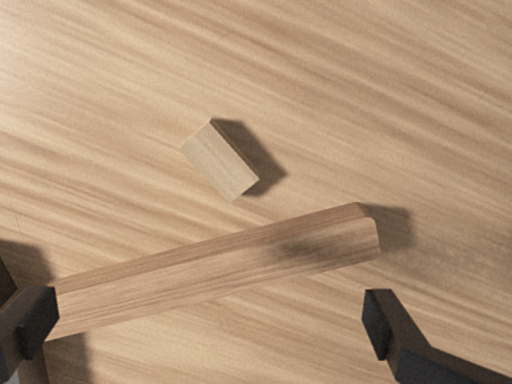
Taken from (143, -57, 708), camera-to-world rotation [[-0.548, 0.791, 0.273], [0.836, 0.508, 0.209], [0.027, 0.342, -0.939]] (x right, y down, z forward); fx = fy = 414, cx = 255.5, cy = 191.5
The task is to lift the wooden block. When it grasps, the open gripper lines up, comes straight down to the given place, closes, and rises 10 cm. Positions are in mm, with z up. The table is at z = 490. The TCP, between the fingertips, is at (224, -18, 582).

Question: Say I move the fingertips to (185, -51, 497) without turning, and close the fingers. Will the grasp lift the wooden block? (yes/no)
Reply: no

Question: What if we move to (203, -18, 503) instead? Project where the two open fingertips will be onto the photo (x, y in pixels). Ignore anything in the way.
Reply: (138, 184) and (346, 187)
